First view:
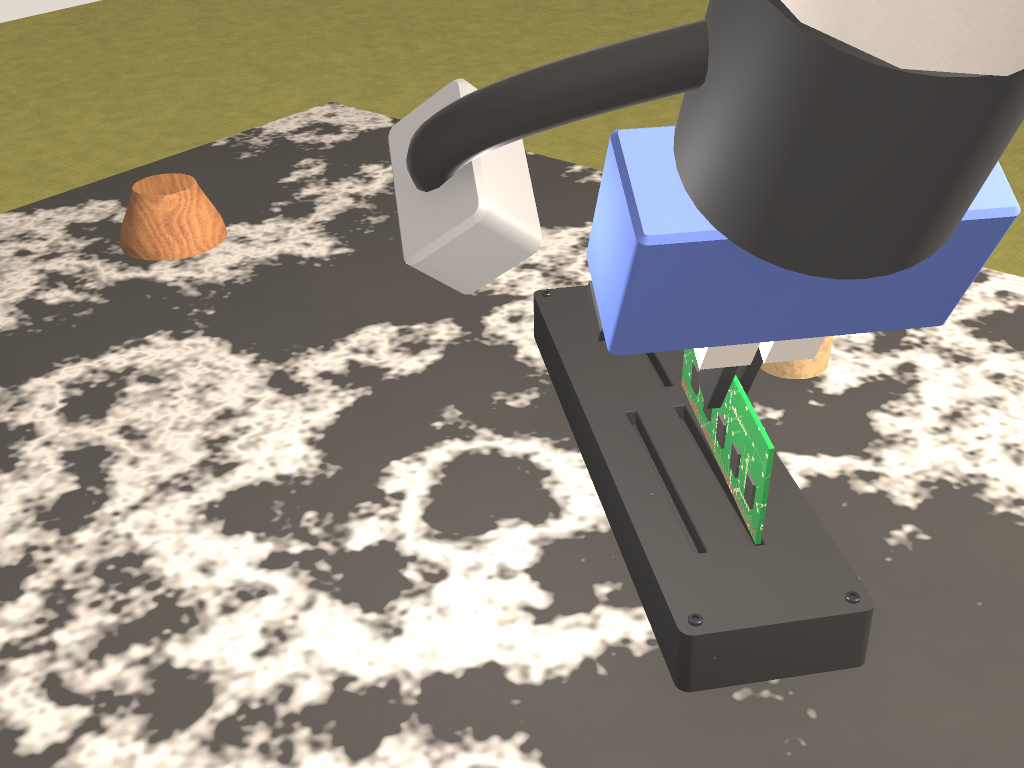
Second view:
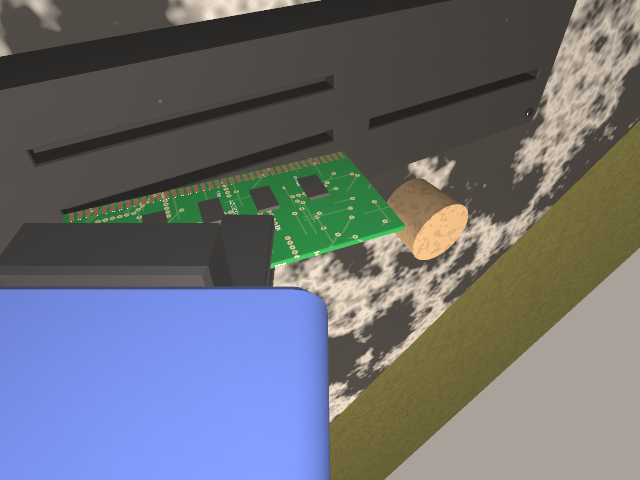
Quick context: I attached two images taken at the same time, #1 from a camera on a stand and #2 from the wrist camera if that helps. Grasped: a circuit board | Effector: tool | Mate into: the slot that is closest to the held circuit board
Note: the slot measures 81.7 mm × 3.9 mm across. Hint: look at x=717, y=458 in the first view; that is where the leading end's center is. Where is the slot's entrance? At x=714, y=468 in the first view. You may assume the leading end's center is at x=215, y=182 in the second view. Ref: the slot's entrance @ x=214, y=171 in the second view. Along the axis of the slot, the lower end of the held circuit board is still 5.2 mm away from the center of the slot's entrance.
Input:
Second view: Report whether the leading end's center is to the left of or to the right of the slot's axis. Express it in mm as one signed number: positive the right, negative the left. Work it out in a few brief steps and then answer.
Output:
Leading end at x=215, y=182, slot at x=214, y=171
Gap along the axis ≈ 5.2 mm
Pushed straight in, it lands at x=209, y=173
Its miss has a component of 5.1 px to the left
Scale that way ≈ 3.43 px/mm
Offset = 5.1 / 3.43 = 1.5 mm
Final answer: -1.5

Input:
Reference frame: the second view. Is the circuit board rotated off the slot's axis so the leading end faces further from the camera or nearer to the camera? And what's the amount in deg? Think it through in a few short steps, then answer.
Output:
If it were straight, the circuit board would be seen about 36° from end-on
It's seen about 34° from end-on
Its tail end leans 36 - 34 = 2° nearer to the camera, so its leading end points further from the camera
Final answer: further, 2°

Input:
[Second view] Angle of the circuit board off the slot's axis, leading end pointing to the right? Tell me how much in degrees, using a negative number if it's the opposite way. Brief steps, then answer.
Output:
Leading end at x=215, y=182
10 mm back along its center line: x=223, y=201
If it were straight, that would be at x=227, y=201
The difference has a component of 4.3 px to the left
At about 3.73 px/mm, that's 4.3 / 3.73 = 1.2 mm
Its tail end leans asin(1.2 / 10) = 7° that way, so its leading end points to the right
Final answer: 7
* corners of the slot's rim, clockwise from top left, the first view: x=673, y=405, x=684, y=404, x=764, y=543, x=752, y=545
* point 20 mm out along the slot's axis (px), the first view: x=718, y=417
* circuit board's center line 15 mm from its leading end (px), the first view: x=721, y=422
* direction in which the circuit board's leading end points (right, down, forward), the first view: [0.02, 0.79, 0.61]
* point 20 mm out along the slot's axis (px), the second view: x=239, y=208
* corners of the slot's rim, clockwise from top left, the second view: x=61, y=210, x=334, y=129, x=334, y=140, x=68, y=221
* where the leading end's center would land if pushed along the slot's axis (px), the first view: x=716, y=471
